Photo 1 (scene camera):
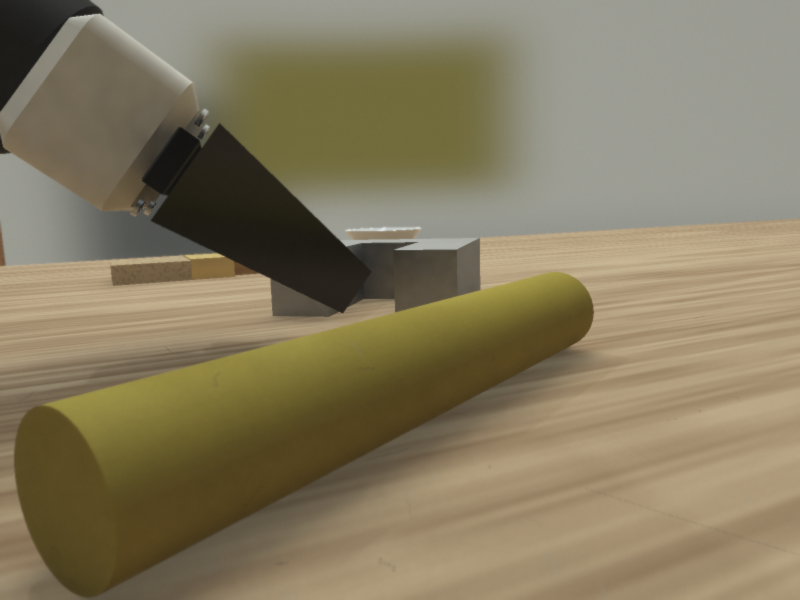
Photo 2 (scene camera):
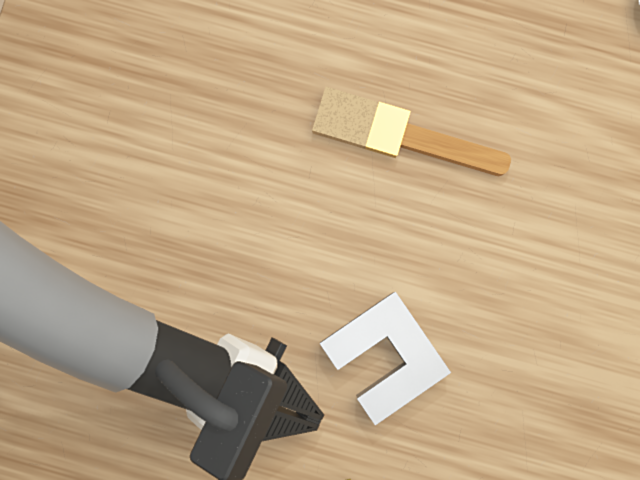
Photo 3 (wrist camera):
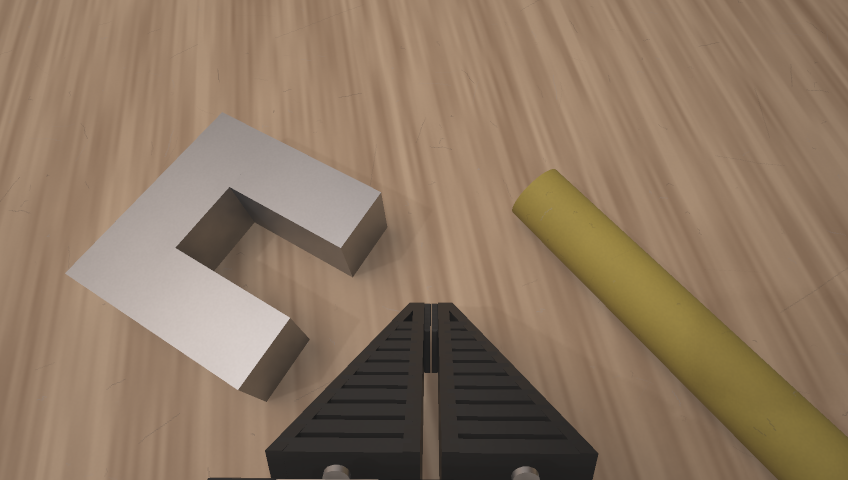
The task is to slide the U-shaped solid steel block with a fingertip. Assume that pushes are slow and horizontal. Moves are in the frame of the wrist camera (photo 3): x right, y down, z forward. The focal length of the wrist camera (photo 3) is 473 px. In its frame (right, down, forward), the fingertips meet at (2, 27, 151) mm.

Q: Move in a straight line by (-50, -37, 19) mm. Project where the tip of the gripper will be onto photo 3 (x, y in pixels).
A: (291, 212)

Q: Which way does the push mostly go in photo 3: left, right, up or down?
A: left

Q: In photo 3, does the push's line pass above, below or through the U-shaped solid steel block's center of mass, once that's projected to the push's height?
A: Above it

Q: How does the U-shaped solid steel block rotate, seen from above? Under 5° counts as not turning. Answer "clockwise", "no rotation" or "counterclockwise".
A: counterclockwise

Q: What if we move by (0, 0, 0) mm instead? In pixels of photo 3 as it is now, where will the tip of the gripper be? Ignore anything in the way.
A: (431, 325)
